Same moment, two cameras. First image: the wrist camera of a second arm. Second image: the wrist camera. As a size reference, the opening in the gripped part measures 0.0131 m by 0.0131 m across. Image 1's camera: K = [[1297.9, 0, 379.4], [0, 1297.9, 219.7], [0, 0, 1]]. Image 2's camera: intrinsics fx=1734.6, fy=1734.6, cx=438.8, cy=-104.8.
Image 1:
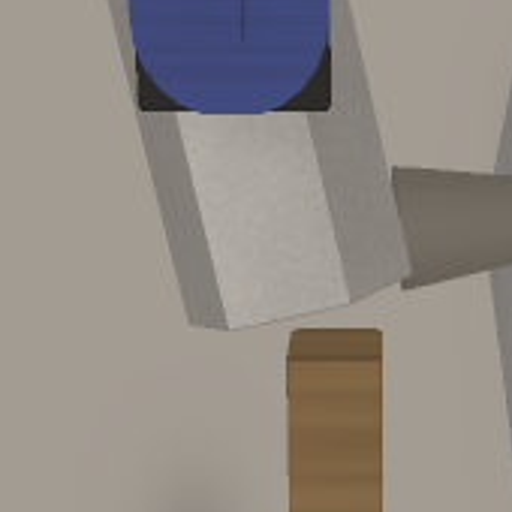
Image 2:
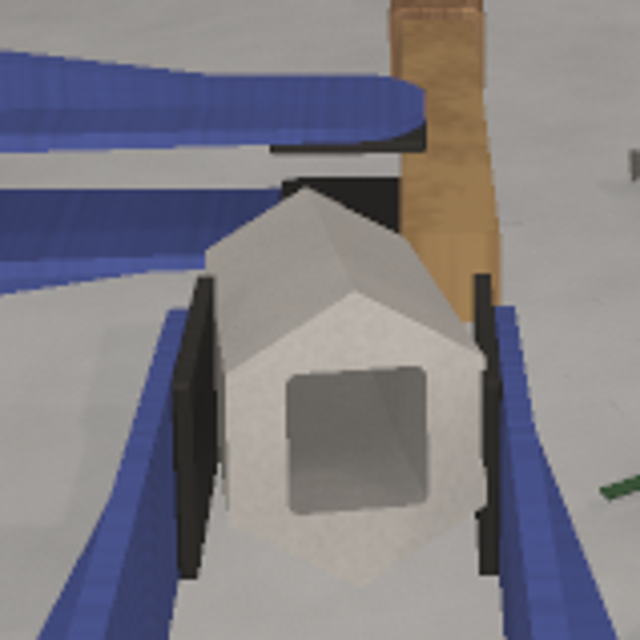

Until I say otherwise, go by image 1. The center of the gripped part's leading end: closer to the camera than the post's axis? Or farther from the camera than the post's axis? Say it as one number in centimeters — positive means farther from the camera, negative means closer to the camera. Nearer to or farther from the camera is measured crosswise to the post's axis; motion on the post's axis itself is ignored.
-1.74
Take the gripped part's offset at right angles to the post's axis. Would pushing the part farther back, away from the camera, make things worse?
No
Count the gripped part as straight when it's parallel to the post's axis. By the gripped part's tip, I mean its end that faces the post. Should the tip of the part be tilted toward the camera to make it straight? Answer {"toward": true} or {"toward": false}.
{"toward": false}
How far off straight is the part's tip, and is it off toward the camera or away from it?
9°, toward the camera
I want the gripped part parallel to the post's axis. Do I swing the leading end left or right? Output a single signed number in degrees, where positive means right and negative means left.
-13
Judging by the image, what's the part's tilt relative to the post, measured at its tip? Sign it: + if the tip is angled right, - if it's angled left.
13°
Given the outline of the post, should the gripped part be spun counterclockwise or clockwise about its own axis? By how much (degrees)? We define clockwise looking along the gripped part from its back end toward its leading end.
1° counterclockwise
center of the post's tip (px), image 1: (335, 344)
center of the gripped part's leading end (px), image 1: (300, 300)
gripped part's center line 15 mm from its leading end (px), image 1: (271, 179)
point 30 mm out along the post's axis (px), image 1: (333, 127)
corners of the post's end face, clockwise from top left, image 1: (291, 329), (382, 329), (382, 361), (285, 361)
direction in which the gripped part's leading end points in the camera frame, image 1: [0.23, 0.97, 0.10]
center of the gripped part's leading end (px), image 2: (307, 301)
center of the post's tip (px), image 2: (451, 278)
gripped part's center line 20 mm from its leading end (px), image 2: (324, 348)
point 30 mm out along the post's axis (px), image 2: (458, 406)
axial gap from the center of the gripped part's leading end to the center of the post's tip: 1.20 cm
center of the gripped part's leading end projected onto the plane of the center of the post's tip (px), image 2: (312, 255)
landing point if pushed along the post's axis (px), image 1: (301, 393)
